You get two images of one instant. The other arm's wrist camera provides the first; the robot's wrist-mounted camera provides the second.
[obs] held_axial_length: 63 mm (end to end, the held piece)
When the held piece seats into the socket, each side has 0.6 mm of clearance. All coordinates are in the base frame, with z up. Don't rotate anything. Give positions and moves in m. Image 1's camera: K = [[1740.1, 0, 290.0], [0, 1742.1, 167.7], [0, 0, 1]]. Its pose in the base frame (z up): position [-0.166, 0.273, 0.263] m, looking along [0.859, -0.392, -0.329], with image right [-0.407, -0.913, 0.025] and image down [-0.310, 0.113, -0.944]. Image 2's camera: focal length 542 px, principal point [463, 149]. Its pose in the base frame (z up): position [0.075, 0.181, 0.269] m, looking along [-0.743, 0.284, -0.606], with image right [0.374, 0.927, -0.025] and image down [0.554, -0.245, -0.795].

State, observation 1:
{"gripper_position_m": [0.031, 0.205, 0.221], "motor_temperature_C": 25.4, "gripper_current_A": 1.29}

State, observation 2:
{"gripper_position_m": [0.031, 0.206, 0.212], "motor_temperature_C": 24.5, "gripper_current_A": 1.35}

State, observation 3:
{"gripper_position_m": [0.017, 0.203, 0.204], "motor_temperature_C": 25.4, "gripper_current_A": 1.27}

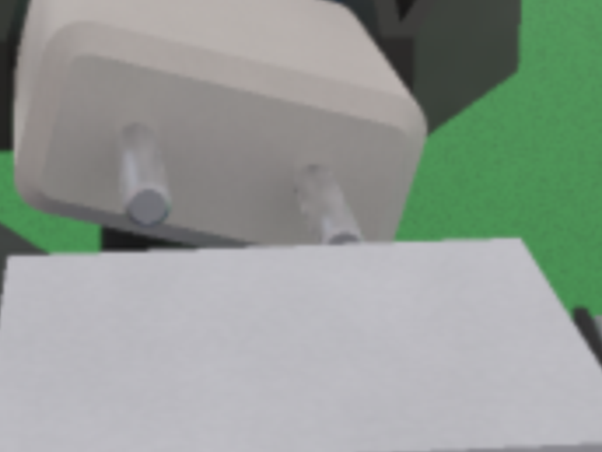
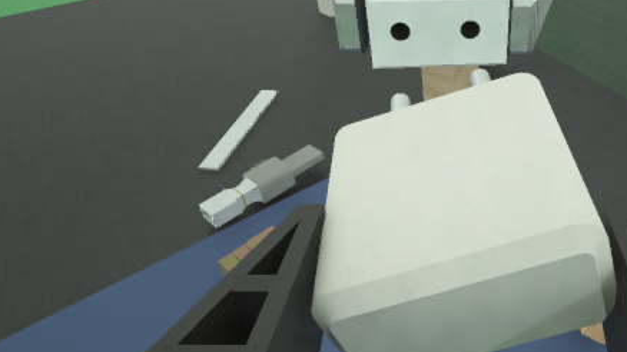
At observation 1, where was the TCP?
[0.031, 0.205, 0.221]
